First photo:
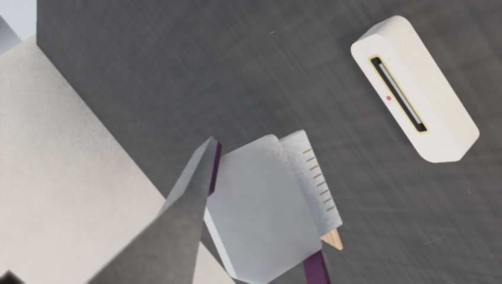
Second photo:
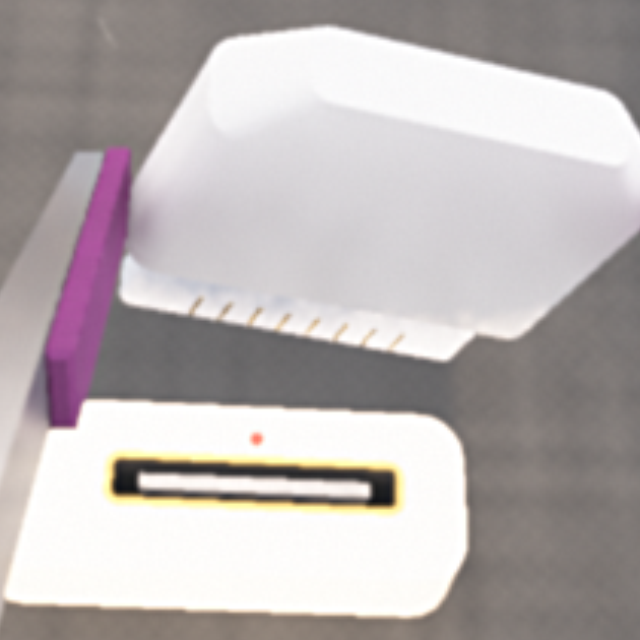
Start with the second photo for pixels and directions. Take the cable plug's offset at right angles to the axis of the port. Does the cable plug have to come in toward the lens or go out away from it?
out
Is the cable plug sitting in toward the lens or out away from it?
in
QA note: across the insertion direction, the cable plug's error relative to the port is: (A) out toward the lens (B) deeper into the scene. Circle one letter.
A
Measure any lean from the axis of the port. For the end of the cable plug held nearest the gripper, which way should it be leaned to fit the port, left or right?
left
